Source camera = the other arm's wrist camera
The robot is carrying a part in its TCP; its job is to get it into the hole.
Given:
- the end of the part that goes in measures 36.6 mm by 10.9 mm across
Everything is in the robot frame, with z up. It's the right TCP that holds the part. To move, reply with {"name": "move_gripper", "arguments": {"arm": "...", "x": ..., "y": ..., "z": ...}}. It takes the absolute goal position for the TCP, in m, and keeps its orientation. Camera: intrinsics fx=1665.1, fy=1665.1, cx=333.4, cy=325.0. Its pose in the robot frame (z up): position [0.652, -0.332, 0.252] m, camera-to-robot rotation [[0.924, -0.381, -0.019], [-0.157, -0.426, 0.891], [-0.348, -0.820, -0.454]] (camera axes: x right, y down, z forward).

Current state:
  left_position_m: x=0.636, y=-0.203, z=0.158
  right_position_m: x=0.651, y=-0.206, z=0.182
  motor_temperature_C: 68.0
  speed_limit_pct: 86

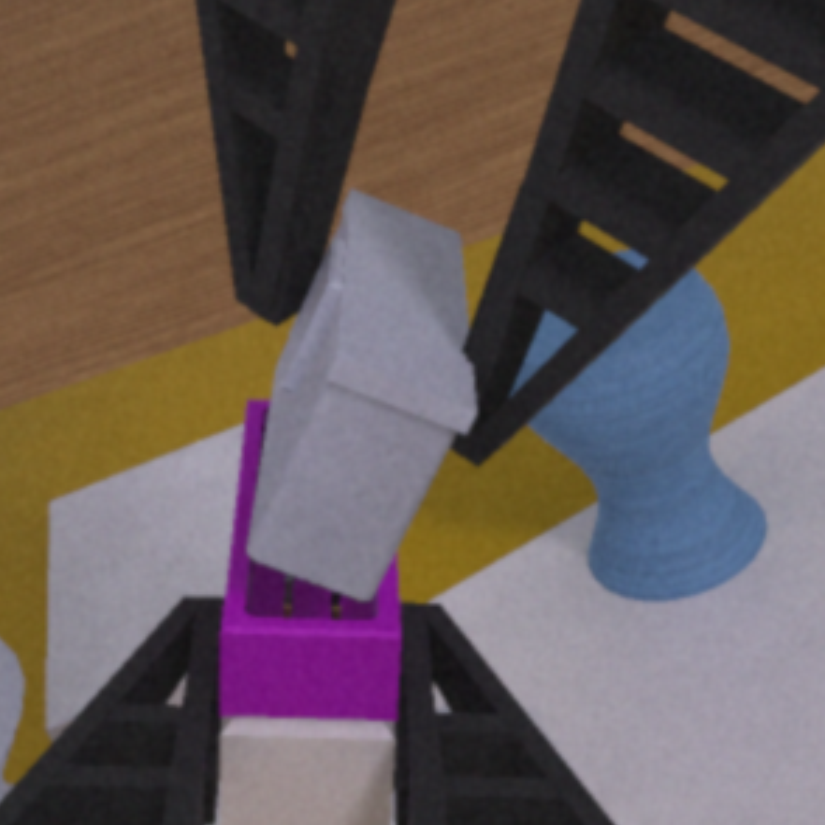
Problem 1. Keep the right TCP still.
{"name": "move_gripper", "arguments": {"arm": "right", "x": 0.651, "y": -0.206, "z": 0.182}}
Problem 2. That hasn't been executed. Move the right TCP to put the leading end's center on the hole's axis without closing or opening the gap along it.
{"name": "move_gripper", "arguments": {"arm": "right", "x": 0.651, "y": -0.203, "z": 0.182}}
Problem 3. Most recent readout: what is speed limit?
86%
